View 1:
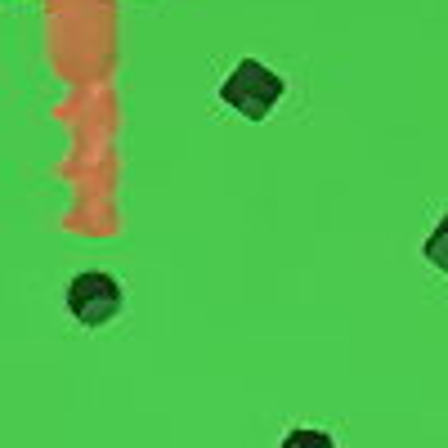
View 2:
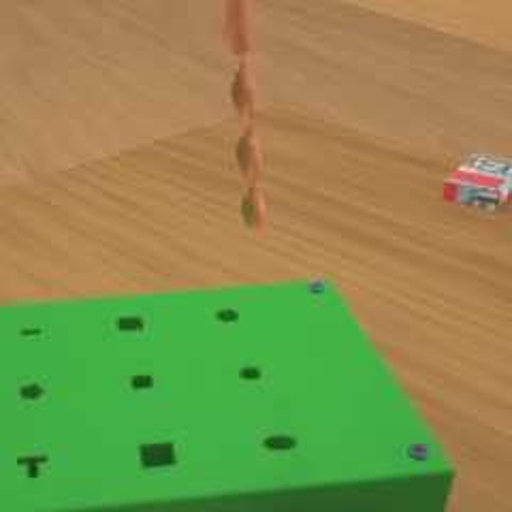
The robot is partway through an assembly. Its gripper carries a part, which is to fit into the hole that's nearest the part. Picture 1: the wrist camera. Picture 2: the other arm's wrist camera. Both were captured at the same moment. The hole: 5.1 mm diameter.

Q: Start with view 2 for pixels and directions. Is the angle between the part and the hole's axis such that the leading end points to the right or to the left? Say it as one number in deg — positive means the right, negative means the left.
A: 7
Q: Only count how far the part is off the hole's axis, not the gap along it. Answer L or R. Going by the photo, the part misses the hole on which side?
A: L
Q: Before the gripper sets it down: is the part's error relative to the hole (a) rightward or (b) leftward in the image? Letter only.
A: b
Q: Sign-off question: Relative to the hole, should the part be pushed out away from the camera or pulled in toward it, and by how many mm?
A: In toward the camera, 1.2 mm
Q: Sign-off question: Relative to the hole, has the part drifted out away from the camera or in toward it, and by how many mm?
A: Out away from the camera, 1.2 mm
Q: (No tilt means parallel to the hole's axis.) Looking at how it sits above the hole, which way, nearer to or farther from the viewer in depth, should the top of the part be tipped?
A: Away from the viewer
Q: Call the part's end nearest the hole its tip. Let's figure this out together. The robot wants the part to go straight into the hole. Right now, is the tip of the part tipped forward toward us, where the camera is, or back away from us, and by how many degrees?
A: Back away from us, 5 degrees.
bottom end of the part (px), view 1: (88, 224)
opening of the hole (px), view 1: (92, 296)
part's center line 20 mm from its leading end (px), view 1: (86, 136)
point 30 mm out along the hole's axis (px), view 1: (70, 239)
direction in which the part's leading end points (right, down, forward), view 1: [-0.01, 0.44, 0.90]
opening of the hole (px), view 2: (250, 372)
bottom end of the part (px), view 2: (253, 224)
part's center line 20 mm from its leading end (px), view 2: (246, 131)
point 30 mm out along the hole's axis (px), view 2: (259, 256)
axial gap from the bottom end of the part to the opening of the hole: 36.7 mm
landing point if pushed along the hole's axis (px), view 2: (243, 368)
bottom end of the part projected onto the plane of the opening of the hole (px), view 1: (113, 296)
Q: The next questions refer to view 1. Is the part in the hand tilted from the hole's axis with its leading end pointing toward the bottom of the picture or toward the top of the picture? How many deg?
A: 8 degrees down
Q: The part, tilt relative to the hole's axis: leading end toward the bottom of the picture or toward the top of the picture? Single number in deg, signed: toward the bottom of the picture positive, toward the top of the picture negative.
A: 8
